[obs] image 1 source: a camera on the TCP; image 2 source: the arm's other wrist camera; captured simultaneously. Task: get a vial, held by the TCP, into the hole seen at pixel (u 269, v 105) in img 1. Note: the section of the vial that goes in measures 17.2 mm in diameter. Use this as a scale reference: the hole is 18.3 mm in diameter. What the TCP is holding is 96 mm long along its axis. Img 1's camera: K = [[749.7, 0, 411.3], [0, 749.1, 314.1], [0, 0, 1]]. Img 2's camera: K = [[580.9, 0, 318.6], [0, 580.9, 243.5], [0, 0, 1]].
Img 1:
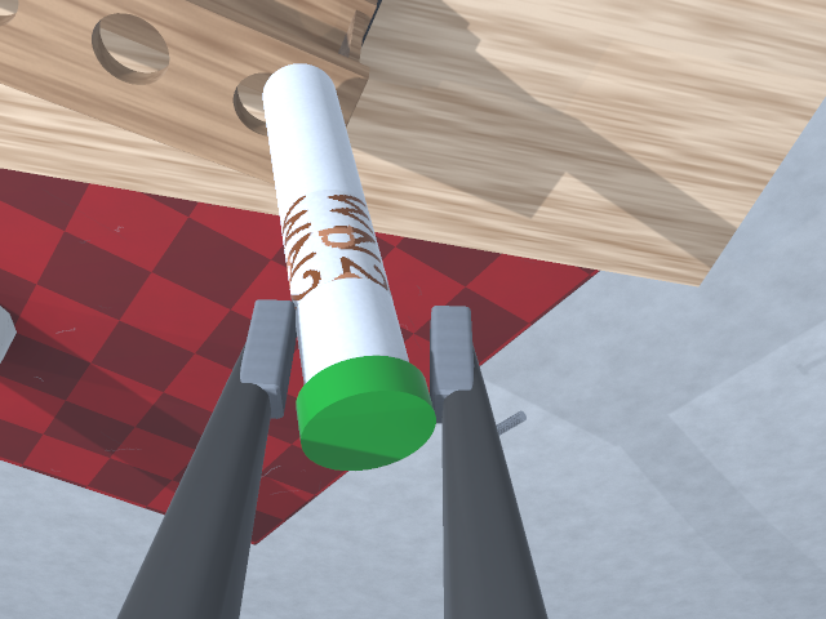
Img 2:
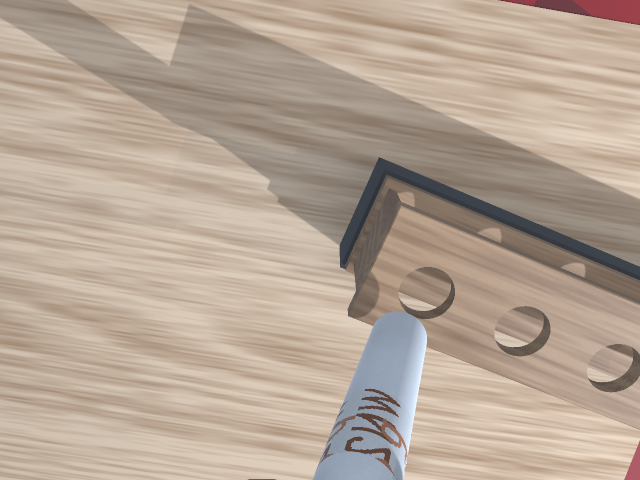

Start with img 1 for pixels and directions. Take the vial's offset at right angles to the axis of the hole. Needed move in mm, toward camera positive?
-12 mm
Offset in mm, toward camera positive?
12 mm
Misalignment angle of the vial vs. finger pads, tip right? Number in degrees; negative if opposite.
-13
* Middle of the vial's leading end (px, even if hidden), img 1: (299, 95)
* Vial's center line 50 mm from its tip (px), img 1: (327, 233)
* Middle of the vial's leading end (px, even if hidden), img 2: (399, 335)
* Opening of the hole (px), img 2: (426, 293)
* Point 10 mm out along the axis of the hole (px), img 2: (431, 306)
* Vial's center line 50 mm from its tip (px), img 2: (373, 427)
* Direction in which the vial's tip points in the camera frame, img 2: [0.25, -0.27, 0.93]
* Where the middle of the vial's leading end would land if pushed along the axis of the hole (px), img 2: (395, 320)
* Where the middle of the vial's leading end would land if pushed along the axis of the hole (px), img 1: (304, 72)
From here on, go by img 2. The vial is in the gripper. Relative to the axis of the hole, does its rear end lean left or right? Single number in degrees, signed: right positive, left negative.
-12
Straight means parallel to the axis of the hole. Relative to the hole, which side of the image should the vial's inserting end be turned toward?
Left
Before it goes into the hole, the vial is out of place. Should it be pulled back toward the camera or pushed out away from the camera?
Pulled back
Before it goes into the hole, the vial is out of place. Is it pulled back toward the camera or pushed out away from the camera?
Pushed out
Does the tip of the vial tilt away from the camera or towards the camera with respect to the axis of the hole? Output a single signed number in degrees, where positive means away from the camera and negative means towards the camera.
+6
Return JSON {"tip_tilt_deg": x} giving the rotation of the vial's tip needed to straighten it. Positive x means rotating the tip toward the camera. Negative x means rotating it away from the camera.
{"tip_tilt_deg": 6}
